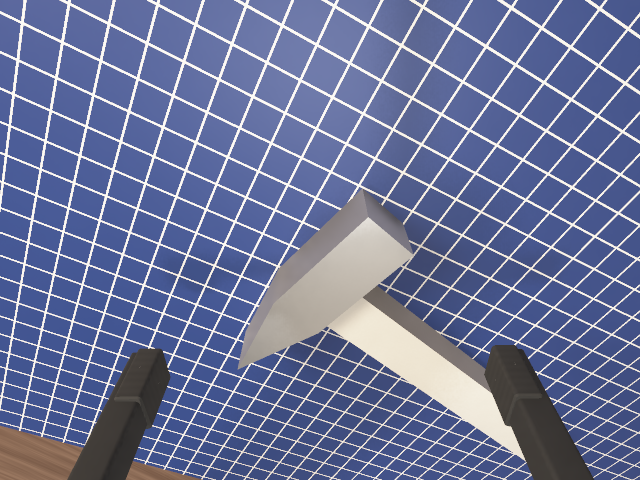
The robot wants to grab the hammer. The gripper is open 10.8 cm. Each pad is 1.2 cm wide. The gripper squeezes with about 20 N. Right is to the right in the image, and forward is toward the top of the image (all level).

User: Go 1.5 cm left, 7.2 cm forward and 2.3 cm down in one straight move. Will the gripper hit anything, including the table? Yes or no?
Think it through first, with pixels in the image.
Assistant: Path of the gripper's tip: (326, 361) to (275, 131)
Height above the table: 4.4 cm to 2.2 cm
Nothing is in the way.
Answer: No
